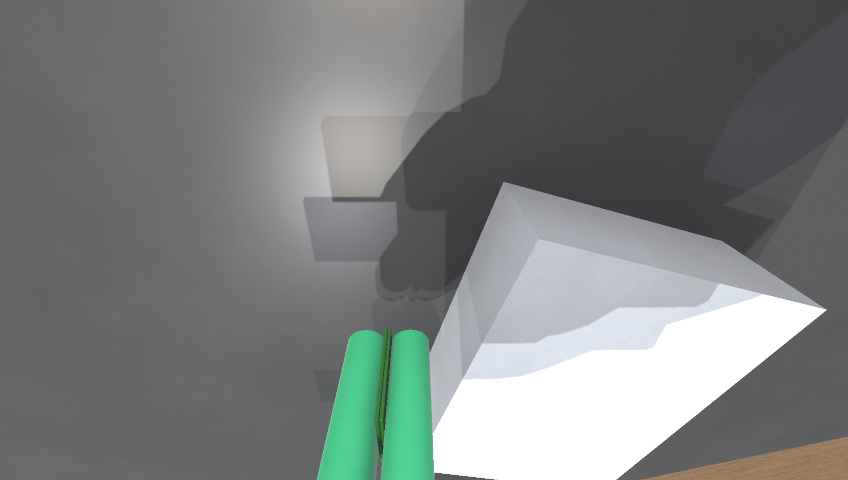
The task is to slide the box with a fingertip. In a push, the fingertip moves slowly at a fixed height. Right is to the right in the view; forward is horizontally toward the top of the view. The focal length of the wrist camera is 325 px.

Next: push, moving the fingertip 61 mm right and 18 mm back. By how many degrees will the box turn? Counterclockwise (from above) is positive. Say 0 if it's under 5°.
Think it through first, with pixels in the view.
The push goes from [389, 349] to [552, 379].
In the view, it goes mostly right.
The center of mass is at [560, 361]. Projected to the push's height, it's at [570, 384].
The push's line passes through the center of mass.
Pushing right, through the center of mass, slides it with almost no turn.
Answer: 0

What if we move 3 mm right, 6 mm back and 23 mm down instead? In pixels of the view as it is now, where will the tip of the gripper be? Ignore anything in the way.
[400, 315]

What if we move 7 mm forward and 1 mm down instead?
[388, 333]
